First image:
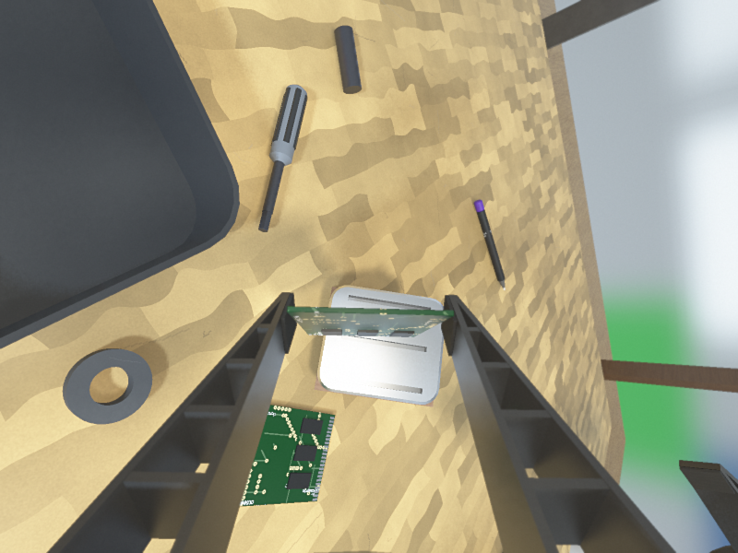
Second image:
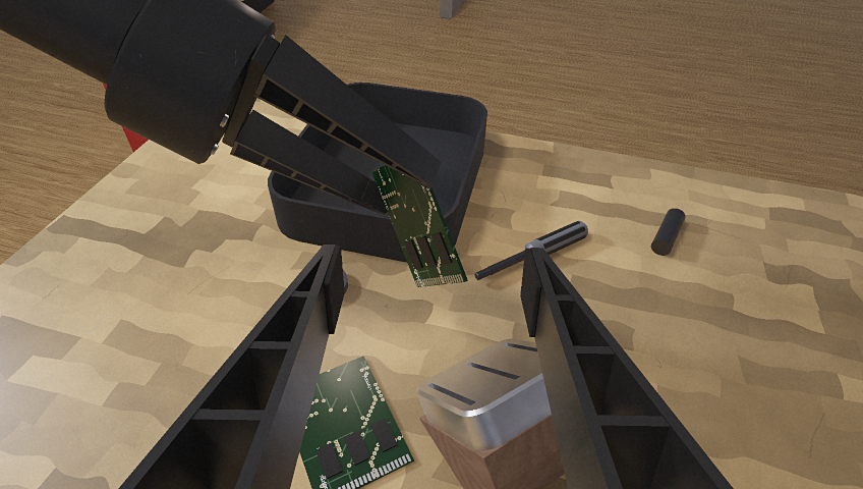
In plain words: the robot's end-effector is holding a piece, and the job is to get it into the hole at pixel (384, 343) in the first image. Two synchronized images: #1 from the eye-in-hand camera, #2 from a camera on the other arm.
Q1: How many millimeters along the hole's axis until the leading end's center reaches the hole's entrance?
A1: 43.9 mm
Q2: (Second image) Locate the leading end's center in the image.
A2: [440, 284]
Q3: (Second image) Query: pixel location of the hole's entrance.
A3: [490, 370]
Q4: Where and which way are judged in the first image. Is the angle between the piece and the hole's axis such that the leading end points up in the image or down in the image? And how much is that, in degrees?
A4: 0 deg
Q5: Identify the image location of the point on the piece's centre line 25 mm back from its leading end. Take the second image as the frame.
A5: [421, 236]
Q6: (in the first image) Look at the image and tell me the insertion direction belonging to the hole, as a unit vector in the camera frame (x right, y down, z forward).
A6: [-0.07, 0.24, 0.97]
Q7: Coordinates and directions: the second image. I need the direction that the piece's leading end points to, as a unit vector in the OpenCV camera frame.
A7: [0.36, 0.93, 0.05]
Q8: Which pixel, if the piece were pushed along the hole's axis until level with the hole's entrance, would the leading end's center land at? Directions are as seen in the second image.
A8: [473, 367]
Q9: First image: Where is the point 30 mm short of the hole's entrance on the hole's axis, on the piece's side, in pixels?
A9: [391, 338]
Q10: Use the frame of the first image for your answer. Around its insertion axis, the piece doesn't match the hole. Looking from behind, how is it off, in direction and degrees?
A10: Counter-clockwise by 7°
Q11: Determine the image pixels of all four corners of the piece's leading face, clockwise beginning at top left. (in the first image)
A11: [309, 331], [412, 333], [412, 337], [309, 335]
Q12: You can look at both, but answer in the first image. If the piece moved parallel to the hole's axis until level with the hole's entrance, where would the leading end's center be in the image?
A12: [357, 342]
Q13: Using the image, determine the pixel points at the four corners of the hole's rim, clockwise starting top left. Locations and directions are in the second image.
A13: [465, 364], [470, 362], [520, 376], [515, 379]
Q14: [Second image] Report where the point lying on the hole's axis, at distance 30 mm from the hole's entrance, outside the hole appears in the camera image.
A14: [467, 310]
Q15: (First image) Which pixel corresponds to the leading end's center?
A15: [361, 334]
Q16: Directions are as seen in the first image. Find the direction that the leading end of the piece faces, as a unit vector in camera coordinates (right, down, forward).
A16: [-0.06, 0.24, 0.97]
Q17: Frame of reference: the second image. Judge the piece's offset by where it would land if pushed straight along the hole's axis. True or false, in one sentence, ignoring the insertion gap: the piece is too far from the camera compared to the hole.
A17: True, it is too far from the camera.
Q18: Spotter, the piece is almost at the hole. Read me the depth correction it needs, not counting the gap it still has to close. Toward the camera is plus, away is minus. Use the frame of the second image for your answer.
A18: +13.0 mm
